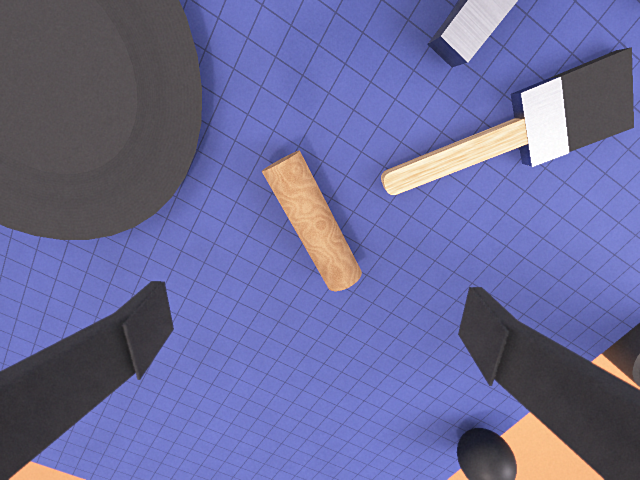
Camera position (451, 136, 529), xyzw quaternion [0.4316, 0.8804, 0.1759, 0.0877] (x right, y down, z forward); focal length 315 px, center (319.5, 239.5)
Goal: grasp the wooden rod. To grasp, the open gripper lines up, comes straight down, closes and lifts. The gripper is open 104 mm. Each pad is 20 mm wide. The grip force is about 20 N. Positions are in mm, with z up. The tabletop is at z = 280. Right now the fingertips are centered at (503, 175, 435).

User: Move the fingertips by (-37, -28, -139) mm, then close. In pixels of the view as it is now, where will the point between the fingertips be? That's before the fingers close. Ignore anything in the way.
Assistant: (319, 138)

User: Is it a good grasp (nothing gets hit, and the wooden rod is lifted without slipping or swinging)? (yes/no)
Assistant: no

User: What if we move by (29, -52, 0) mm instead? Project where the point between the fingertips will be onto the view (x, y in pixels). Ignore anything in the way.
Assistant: (145, 286)

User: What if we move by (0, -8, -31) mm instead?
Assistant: (302, 257)
